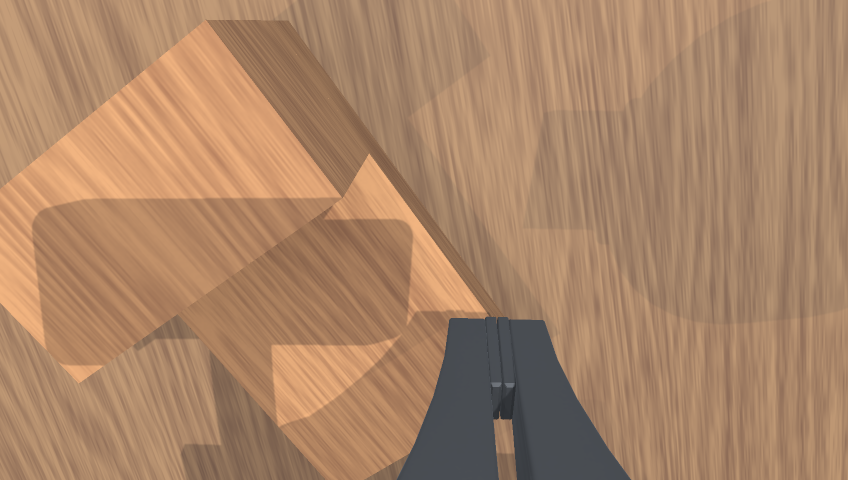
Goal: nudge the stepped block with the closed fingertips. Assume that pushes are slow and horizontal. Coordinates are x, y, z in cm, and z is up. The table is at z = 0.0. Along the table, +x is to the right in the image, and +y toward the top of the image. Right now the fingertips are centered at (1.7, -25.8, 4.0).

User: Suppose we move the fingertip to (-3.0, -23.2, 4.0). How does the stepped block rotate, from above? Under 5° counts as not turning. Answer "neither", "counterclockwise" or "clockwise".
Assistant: counterclockwise
